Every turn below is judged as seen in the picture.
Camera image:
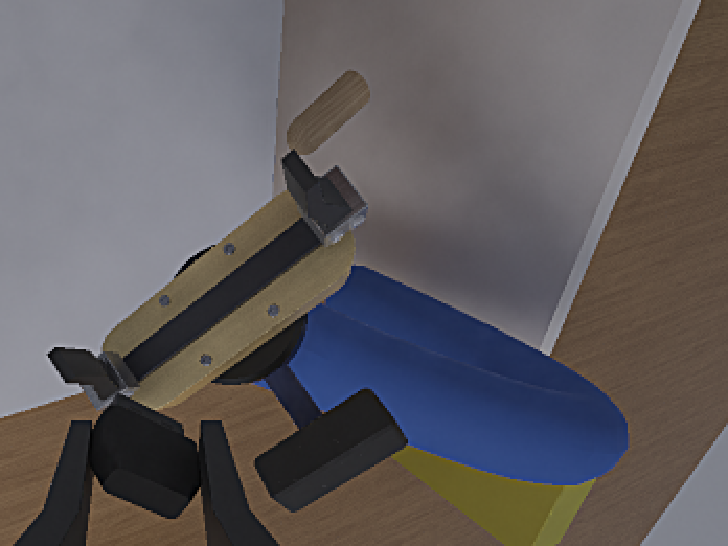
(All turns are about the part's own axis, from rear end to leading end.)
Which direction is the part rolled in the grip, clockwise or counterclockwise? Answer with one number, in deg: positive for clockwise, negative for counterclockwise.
30
